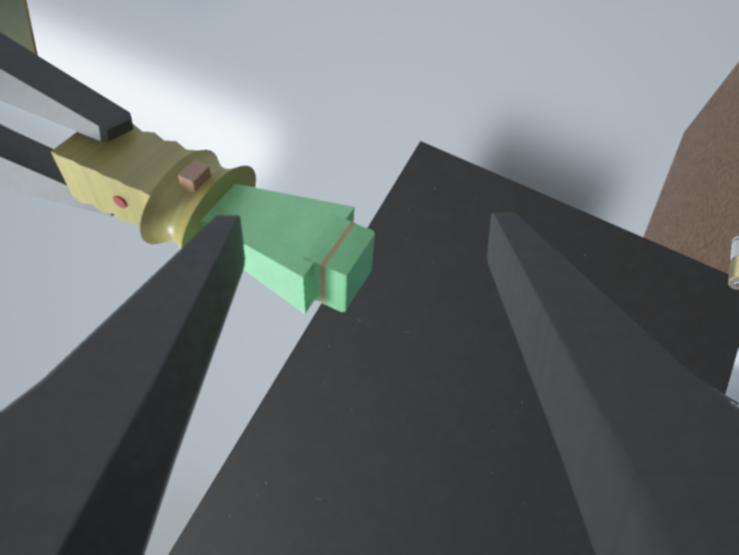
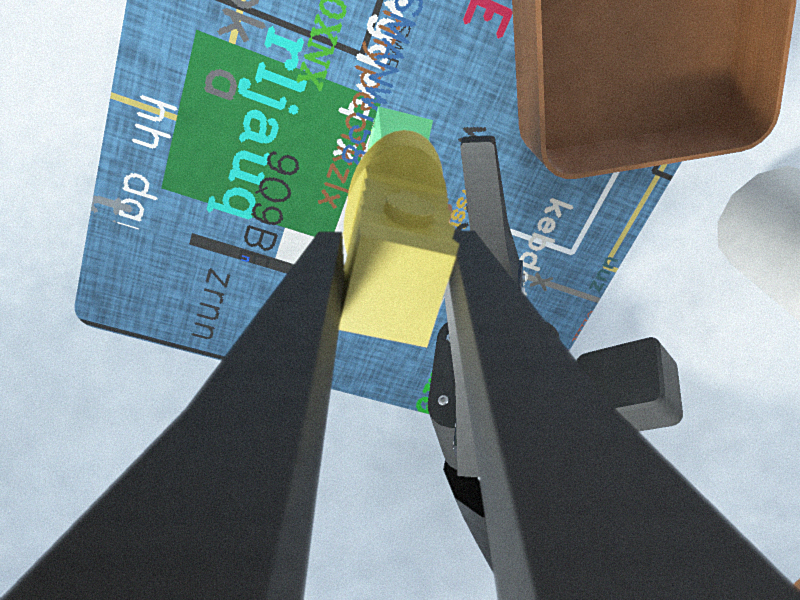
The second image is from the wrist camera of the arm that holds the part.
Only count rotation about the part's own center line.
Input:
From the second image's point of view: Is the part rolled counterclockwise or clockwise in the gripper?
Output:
Clockwise

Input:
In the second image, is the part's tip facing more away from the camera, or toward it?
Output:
Away

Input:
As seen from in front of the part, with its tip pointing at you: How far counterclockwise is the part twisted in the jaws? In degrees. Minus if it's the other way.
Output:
14

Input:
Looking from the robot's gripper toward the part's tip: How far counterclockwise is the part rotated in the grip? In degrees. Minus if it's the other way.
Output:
-14

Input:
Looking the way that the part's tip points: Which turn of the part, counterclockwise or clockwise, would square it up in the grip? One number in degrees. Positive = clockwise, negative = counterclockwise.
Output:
-14
